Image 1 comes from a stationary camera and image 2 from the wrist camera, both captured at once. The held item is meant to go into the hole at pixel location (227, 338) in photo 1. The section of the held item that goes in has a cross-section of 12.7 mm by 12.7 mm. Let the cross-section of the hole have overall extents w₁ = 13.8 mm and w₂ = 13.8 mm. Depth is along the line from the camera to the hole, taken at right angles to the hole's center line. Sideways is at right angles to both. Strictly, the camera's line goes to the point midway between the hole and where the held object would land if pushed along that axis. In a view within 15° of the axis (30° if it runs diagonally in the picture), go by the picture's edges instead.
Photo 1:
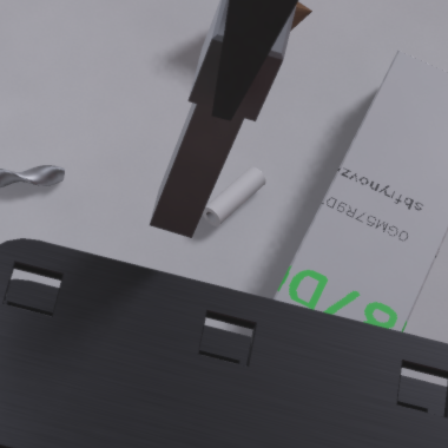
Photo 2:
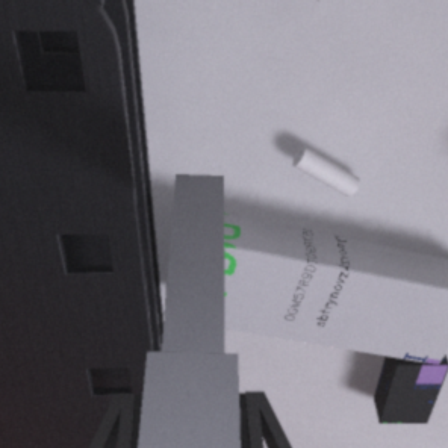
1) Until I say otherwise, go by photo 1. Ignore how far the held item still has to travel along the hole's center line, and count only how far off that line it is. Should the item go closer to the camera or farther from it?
Closer
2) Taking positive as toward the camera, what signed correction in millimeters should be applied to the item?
+31.1 mm
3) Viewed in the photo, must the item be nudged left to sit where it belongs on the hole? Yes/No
No
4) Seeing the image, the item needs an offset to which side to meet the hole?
The right
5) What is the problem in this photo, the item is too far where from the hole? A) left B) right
A
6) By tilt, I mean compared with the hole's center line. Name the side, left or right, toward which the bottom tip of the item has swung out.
left
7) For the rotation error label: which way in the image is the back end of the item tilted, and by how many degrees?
Right, 3°
